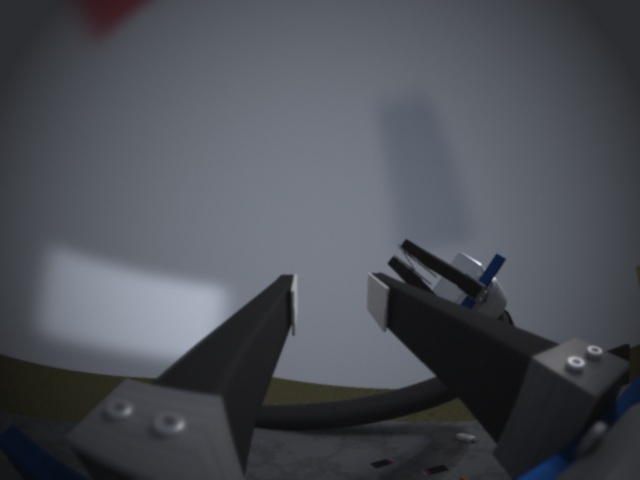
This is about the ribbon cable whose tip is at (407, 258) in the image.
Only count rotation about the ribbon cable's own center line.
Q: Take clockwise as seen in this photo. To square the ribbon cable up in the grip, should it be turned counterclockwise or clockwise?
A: counterclockwise
